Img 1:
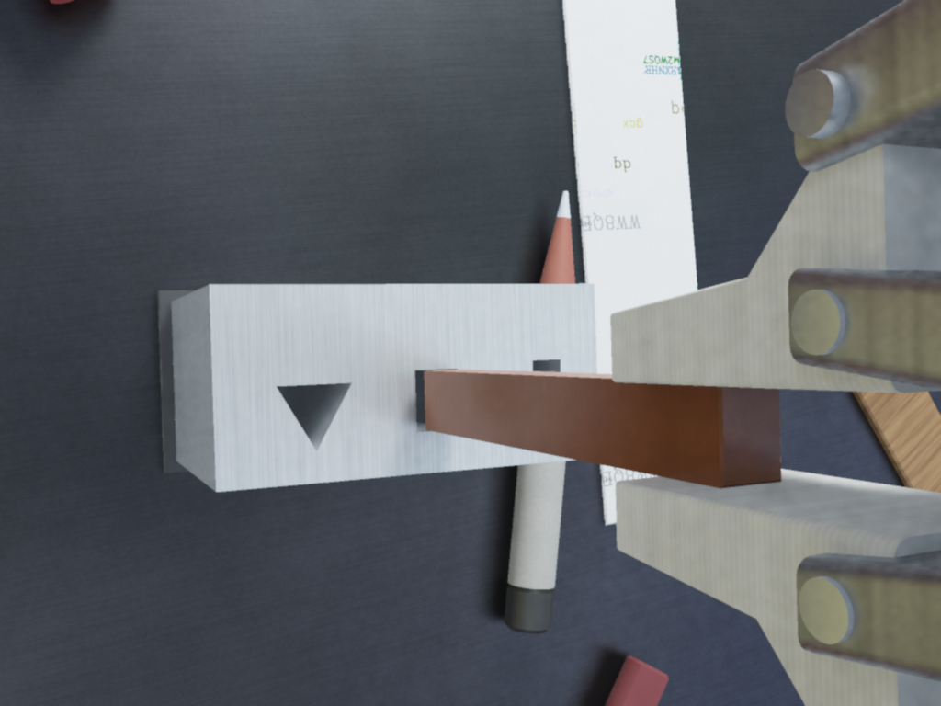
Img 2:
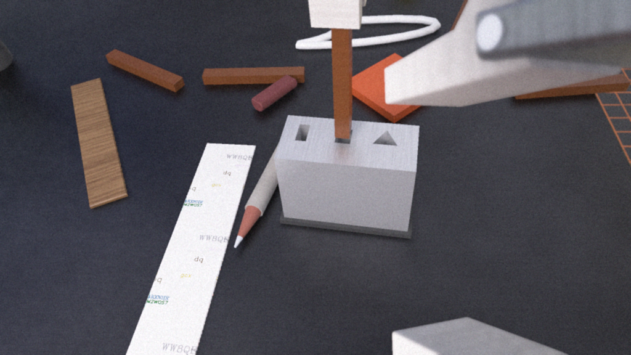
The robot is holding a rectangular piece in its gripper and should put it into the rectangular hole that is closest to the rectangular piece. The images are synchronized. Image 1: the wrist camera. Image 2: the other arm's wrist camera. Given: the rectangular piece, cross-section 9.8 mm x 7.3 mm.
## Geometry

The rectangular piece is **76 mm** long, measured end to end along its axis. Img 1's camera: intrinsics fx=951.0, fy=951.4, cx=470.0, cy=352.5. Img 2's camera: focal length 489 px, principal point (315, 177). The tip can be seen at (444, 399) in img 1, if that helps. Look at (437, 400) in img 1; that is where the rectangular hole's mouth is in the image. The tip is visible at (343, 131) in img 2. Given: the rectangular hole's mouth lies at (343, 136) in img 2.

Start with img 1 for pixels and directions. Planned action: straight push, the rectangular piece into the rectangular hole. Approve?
Yes. It's lined up and straight, so guide it straight in.
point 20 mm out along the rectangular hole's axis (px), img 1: (487, 405)
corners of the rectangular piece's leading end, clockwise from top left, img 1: (423, 370), (463, 369), (465, 427), (425, 430)
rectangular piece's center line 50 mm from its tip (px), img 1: (604, 417)
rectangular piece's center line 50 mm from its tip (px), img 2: (342, 45)
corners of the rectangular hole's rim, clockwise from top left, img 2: (337, 128), (352, 129), (349, 144), (334, 142)
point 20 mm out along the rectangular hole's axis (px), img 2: (343, 105)
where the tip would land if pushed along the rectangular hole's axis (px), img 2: (343, 136)
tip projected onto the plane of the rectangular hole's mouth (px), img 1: (437, 398)

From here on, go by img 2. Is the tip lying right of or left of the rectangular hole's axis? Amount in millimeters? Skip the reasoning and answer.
0 mm
